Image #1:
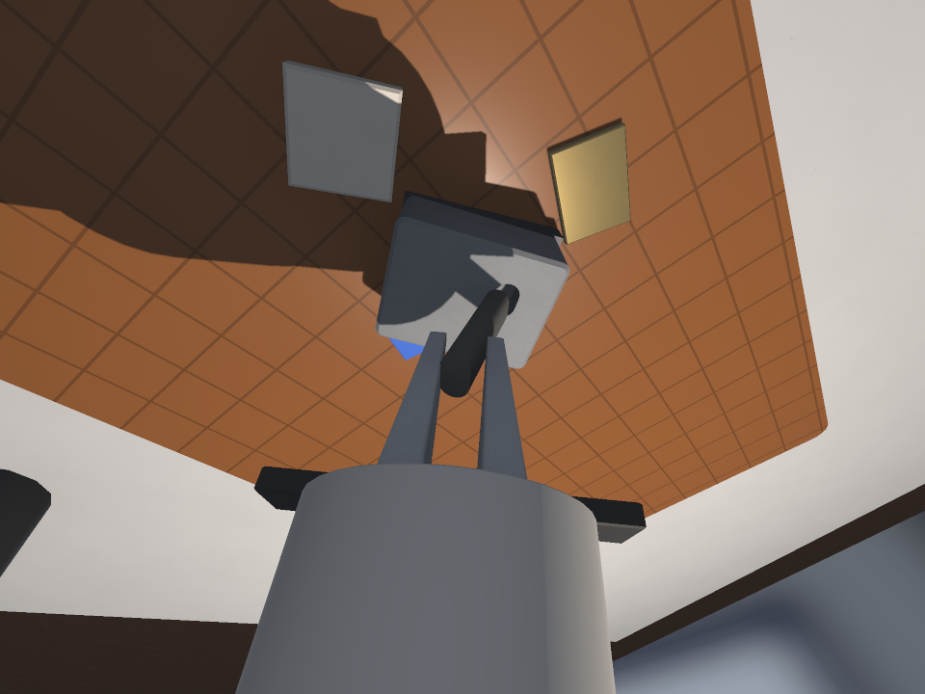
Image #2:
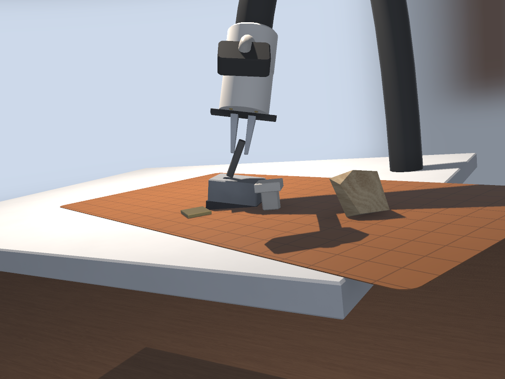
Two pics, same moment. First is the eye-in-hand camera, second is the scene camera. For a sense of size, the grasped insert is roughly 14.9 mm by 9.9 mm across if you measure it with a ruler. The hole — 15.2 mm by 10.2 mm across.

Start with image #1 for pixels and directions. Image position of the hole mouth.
(504, 300)
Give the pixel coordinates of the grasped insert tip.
(496, 306)
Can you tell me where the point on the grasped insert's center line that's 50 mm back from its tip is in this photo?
(456, 373)
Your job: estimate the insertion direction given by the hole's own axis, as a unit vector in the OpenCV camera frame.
[0.02, -0.59, 0.81]
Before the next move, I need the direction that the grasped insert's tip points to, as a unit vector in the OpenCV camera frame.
[0.30, -0.50, 0.81]
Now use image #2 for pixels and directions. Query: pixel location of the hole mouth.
(226, 178)
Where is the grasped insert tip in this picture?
(229, 175)
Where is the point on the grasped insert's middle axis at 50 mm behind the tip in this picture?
(241, 142)
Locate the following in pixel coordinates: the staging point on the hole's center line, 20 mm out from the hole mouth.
(227, 163)
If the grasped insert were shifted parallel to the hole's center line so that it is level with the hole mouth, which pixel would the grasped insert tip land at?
(229, 178)
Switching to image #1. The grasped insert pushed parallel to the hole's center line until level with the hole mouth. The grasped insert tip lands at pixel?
(495, 302)
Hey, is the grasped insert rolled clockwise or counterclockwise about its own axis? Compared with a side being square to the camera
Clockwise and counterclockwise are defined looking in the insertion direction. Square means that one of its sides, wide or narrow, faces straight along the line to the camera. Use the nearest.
Counterclockwise
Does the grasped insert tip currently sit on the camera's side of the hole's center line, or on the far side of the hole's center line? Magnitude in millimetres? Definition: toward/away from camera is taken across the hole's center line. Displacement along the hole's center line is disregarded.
0 mm
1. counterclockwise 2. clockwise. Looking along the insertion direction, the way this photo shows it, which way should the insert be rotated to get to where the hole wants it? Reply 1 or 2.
2
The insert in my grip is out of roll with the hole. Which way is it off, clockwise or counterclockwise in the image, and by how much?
Counterclockwise, by 13°.
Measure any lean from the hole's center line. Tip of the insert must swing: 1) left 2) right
1
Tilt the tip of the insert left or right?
Left
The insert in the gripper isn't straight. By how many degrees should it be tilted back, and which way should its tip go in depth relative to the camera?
7°, tip toward the camera
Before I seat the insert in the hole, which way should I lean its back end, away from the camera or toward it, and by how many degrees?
Away from the camera, by 7 degrees.
